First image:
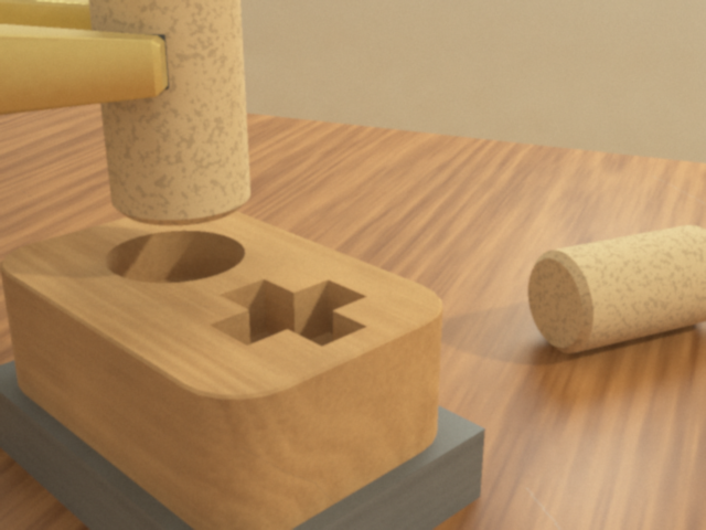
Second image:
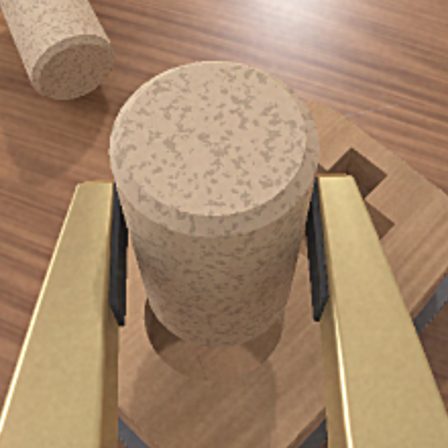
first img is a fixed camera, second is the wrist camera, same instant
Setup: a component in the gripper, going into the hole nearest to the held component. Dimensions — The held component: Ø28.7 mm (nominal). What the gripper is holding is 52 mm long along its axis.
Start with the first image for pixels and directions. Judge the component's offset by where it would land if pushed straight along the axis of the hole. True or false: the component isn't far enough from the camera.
True

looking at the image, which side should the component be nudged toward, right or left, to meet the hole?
left
